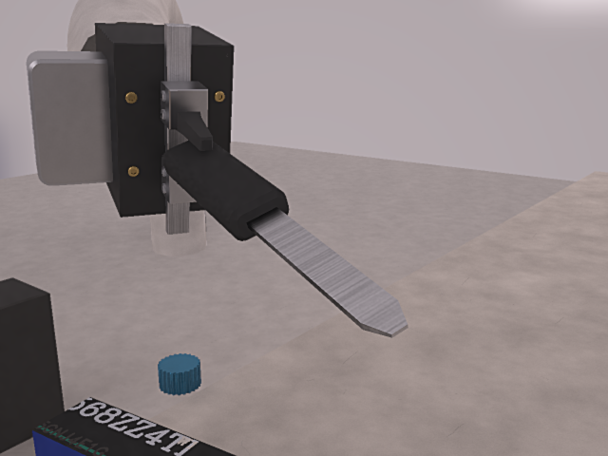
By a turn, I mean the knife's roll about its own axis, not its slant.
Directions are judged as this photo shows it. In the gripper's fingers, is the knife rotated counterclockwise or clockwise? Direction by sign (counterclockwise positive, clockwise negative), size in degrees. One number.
+20

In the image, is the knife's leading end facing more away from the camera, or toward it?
Toward

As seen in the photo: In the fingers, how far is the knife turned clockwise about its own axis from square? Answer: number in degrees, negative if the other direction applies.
-20

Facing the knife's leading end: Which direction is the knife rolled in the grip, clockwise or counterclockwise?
Counterclockwise
